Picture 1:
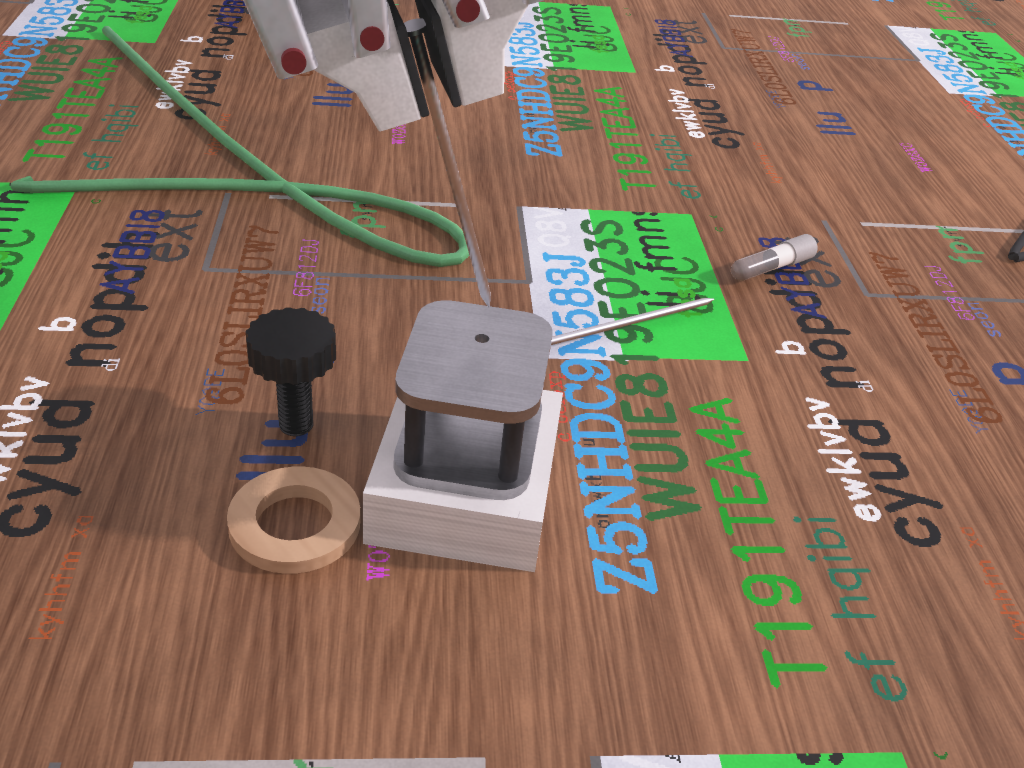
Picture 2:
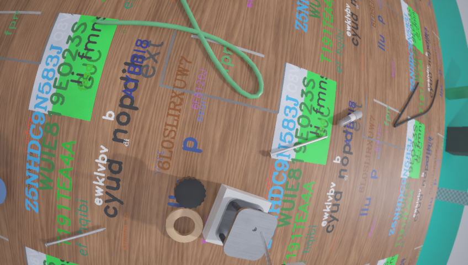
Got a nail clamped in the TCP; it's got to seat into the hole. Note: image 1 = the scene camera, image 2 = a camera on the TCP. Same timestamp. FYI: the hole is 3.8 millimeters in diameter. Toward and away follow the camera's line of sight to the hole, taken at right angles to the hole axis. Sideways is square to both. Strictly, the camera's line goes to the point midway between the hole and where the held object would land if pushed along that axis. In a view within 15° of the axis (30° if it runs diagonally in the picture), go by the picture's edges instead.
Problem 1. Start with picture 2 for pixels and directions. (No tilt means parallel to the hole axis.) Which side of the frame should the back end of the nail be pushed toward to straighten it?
Right
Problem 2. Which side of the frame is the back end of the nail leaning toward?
Left
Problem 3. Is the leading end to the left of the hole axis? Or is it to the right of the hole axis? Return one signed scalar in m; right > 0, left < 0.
+0.0025
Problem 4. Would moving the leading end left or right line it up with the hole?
left
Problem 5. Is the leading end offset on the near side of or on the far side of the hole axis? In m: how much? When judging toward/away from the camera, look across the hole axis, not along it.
near side, 0.0003 m
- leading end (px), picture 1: [489, 306]
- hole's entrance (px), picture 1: [481, 338]
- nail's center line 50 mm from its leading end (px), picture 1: [441, 131]
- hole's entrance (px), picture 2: [254, 229]
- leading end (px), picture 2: [260, 230]
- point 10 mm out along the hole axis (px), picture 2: [259, 234]
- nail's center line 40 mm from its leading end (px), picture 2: [268, 259]
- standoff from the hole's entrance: 0.0083 m
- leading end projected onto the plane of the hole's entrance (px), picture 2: [256, 226]
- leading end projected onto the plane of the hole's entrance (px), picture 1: [486, 333]
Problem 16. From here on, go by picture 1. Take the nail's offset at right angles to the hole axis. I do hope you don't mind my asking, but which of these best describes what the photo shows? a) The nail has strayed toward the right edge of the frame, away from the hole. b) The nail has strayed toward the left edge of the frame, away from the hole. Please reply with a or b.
a
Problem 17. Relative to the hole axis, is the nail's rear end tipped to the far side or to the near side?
near side
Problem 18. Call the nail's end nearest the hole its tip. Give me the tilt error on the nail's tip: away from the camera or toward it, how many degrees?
Away from the camera, 5°
